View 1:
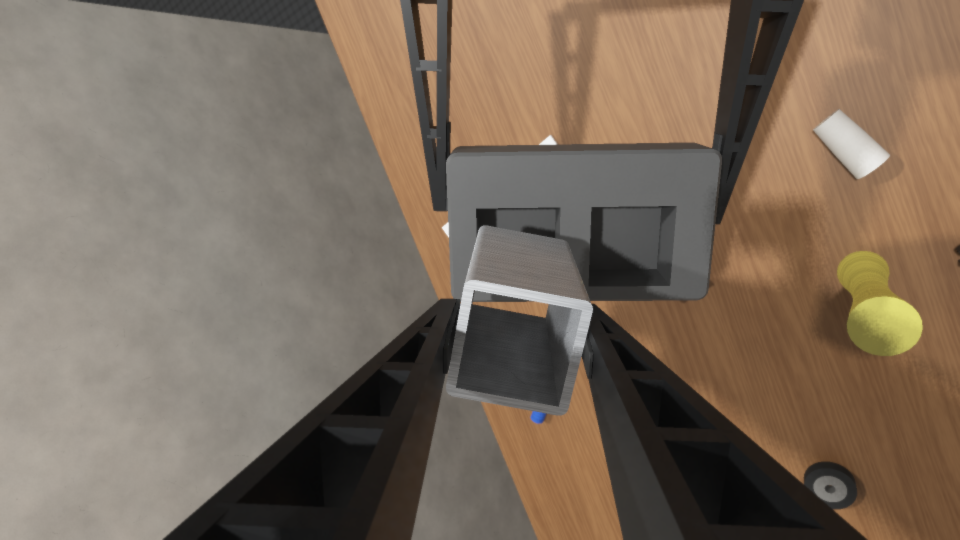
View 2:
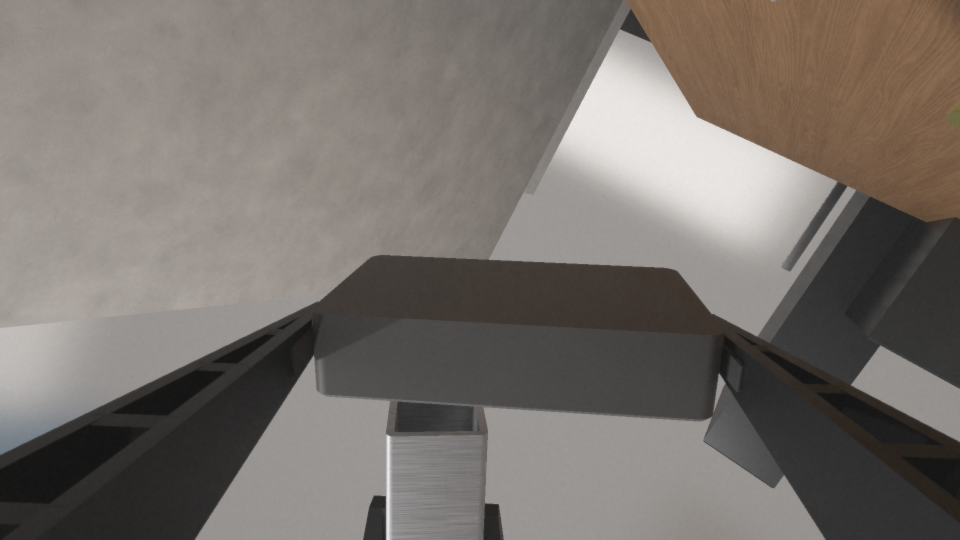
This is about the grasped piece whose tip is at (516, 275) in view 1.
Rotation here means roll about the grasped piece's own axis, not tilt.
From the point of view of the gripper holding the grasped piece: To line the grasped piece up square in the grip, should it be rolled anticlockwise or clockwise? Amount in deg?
anticlockwise, 9 degrees

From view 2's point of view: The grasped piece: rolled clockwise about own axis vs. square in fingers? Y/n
no

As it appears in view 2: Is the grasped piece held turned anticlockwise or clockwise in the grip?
anticlockwise
